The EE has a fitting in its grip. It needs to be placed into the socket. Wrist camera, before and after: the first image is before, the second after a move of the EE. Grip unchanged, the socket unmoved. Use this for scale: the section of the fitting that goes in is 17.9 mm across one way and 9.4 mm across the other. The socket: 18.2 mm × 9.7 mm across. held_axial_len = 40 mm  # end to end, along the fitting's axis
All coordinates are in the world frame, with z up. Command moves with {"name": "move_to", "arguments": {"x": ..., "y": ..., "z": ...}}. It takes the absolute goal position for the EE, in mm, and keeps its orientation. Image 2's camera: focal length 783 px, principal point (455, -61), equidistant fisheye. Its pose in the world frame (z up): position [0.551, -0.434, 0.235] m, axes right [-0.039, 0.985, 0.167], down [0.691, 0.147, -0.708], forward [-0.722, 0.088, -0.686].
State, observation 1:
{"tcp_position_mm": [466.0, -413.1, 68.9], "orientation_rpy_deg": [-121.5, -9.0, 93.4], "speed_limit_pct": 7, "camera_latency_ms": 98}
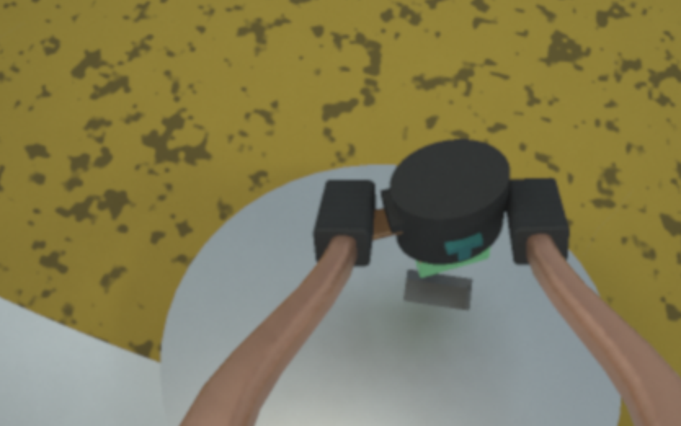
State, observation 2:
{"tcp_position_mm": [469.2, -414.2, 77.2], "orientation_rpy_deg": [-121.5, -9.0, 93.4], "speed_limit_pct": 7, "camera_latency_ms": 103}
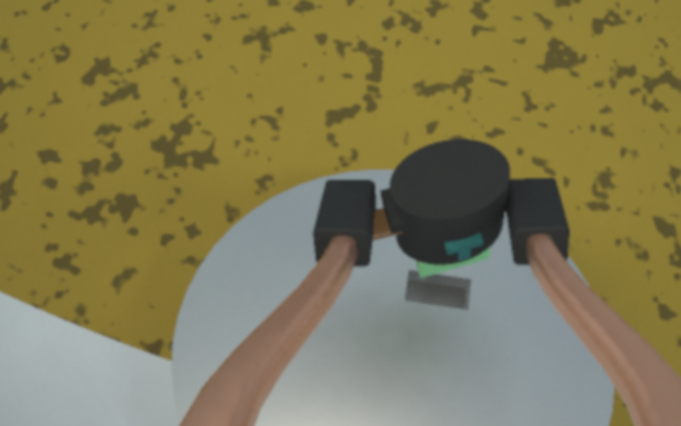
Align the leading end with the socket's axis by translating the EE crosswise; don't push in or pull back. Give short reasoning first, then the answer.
Now at [469.2, -414.2, 77.2]
Move by [-0.9, 1.6, 0.0]
x: 469.2 - 0.9 = 468.3
y: -414.2 + 1.6 = -412.6
z: 77.2 + 0.0 = 77.2
Final answer: {"name": "move_to", "arguments": {"x": 468.3, "y": -412.6, "z": 77.2}}
